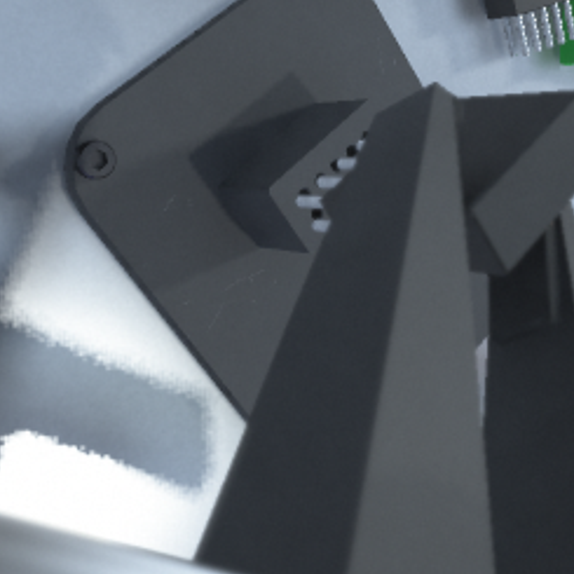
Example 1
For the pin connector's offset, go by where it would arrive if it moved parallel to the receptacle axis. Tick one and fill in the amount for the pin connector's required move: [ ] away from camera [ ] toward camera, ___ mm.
Away from camera, 18.0 mm
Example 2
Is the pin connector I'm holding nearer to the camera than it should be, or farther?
It's nearer than it should be.
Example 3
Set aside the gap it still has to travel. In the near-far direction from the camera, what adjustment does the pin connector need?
Move it farther from the camera.
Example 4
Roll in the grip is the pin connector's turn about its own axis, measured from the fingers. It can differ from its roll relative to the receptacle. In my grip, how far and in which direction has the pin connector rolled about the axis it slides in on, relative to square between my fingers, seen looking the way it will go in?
25° clockwise
